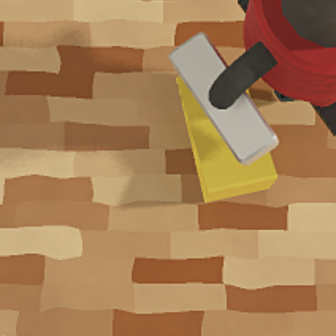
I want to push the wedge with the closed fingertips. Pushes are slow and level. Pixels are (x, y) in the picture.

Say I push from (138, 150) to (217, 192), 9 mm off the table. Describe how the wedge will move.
It slides, and turns counterclockwise by about 20° (seen from above).

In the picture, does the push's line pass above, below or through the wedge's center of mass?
Below it

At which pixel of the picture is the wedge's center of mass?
(228, 146)
